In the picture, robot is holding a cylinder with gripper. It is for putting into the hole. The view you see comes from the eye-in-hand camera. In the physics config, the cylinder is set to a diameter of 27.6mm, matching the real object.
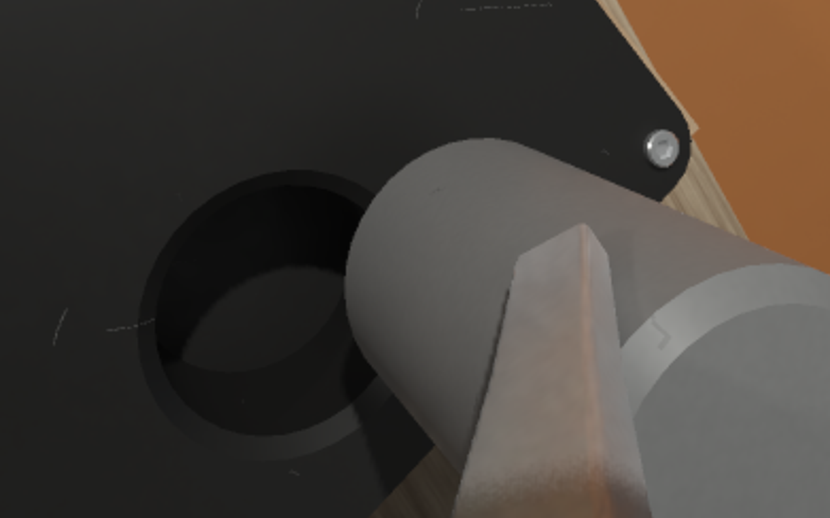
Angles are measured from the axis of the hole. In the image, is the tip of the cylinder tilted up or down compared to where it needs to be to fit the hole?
up

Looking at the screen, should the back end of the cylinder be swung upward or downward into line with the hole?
upward

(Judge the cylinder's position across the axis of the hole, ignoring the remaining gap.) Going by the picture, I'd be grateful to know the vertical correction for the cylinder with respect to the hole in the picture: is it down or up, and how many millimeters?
Down, 7 mm

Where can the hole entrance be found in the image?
x=288, y=314

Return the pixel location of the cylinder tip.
x=469, y=266

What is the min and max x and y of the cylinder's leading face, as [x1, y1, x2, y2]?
[359, 155, 570, 379]

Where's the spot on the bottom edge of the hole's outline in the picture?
x=287, y=440

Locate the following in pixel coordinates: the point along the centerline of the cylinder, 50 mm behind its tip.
x=731, y=461

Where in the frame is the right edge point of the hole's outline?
x=408, y=299

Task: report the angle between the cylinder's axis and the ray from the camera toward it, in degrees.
25.5°

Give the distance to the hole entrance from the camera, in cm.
14.2 cm

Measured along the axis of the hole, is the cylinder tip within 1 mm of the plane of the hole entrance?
no

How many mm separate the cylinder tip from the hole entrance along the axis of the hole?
17 mm

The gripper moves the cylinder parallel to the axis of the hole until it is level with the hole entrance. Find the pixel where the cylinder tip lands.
x=418, y=235

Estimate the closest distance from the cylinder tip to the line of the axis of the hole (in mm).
17 mm
